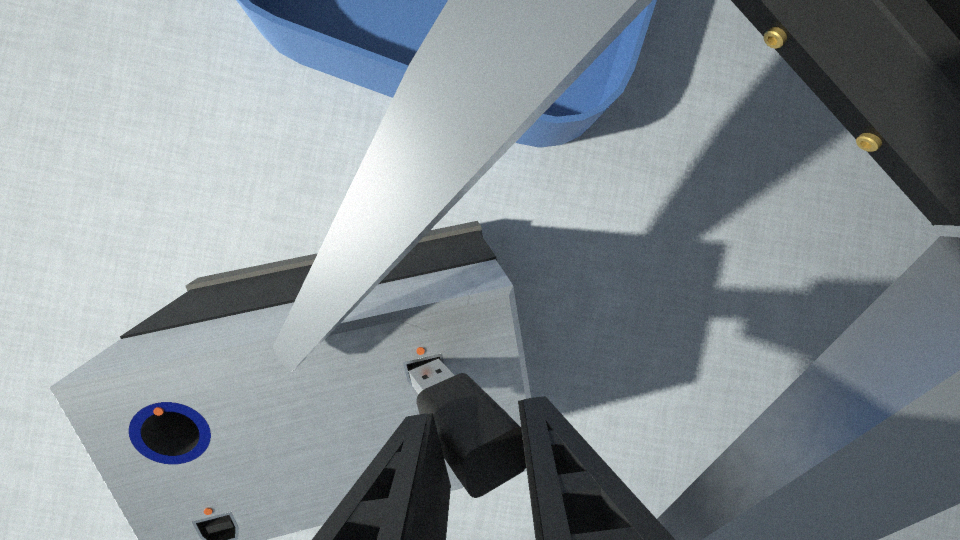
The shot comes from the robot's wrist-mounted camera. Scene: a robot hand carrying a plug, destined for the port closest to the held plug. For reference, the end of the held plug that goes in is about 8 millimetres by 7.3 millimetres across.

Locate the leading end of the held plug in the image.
x=426, y=376

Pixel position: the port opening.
x=426, y=373

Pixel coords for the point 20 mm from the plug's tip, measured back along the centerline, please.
x=460, y=417

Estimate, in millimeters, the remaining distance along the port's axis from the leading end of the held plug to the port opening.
1.4 mm

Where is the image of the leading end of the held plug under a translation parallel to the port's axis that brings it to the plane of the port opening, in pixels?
x=426, y=373

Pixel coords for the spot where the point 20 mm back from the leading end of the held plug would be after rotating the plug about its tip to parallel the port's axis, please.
x=429, y=428

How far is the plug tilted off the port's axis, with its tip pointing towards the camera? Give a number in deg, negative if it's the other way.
-3

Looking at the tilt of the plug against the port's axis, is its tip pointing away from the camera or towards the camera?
Away

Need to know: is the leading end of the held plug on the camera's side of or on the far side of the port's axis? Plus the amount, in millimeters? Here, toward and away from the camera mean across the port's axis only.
0.1 mm to the far side

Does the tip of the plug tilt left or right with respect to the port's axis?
Left

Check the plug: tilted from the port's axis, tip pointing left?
Yes
